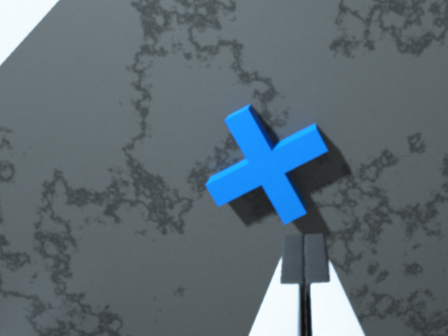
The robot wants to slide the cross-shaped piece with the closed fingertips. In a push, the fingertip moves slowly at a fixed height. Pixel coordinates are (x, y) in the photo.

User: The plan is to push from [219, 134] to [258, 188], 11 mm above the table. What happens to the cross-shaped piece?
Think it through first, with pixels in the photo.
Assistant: In the photo, it goes mostly down.
The center of mass is at [267, 164].
The push's line passes left of the center of mass.
Pushing down, left of the center of mass, turns it counterclockwise.
Answer: It slides, and turns counterclockwise by about 25° (seen from above).
